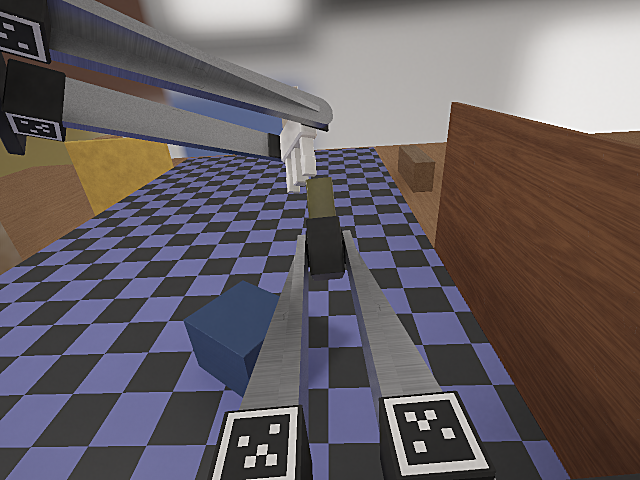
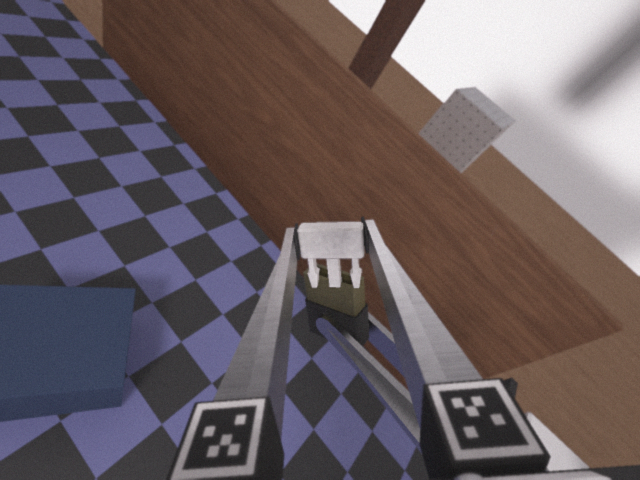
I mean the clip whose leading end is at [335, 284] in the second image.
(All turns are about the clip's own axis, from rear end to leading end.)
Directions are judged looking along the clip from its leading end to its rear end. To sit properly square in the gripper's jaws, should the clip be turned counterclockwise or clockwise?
clockwise

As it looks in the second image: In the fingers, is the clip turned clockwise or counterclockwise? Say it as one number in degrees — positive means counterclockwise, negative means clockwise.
-11

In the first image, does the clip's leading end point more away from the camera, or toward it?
toward
